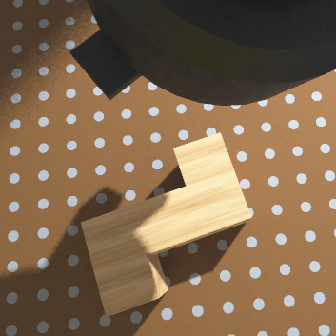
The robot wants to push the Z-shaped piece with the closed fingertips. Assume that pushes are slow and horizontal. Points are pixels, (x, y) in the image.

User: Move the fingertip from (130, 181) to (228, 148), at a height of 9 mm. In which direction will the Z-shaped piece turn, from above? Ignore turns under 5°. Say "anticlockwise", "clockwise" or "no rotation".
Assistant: clockwise
